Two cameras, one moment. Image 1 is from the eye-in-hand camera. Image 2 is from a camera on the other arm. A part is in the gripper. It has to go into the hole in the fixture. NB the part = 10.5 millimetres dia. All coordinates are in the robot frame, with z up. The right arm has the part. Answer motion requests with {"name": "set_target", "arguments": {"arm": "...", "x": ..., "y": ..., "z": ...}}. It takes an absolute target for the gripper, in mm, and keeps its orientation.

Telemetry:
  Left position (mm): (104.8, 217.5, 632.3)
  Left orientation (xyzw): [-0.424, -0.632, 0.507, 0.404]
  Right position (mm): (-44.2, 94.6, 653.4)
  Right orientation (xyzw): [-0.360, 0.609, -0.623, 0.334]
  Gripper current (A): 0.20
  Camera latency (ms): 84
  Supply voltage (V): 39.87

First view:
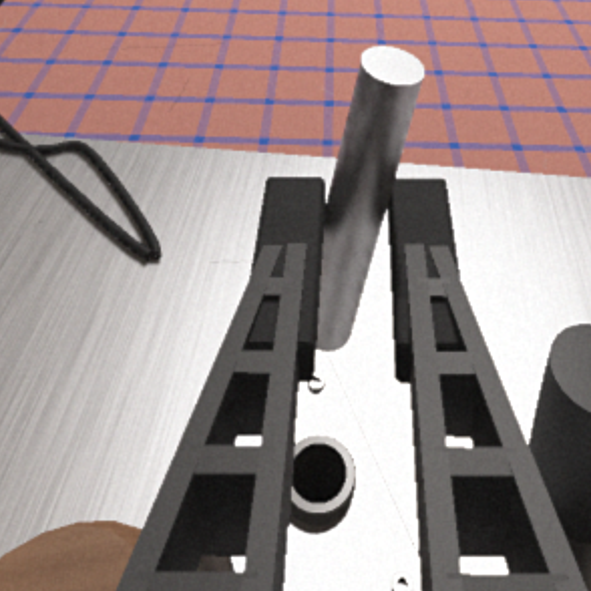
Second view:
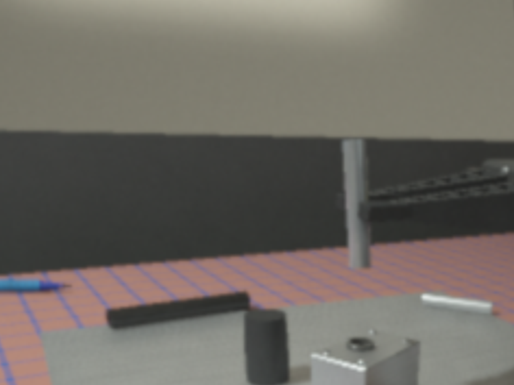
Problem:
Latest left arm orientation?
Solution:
[-0.424, -0.632, 0.507, 0.404]
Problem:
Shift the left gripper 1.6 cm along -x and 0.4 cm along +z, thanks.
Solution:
{"name": "set_target", "arguments": {"arm": "left", "x": 88.8, "y": 217.5, "z": 636.3}}
